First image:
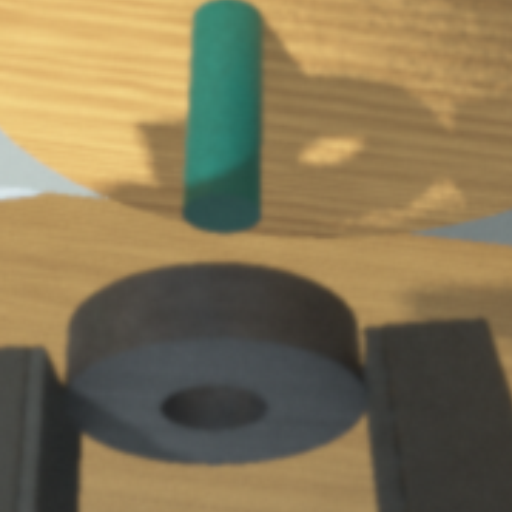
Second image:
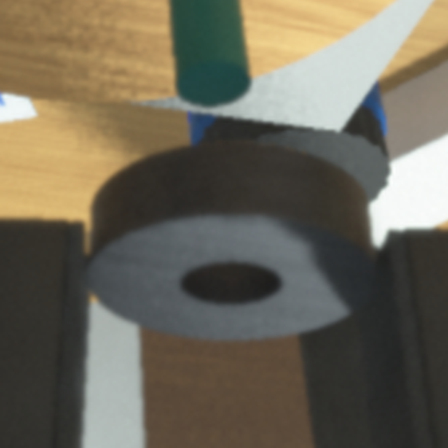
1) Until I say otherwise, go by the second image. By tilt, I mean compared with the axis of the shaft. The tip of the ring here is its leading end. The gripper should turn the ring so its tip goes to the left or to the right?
So the tip goes to the left.
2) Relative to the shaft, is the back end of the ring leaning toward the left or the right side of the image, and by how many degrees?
Toward the left side, 4 degrees
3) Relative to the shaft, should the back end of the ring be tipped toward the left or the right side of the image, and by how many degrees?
Toward the right side, 4 degrees
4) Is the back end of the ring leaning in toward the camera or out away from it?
away
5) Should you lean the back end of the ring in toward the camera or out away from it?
toward
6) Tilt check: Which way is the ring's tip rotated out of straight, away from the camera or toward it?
The tip is rotated 2° toward the camera.
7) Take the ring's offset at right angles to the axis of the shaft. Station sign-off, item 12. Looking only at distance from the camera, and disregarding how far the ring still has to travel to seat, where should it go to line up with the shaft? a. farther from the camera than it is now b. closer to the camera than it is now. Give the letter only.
b
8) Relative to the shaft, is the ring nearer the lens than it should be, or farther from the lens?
Farther
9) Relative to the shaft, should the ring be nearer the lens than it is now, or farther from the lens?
Nearer
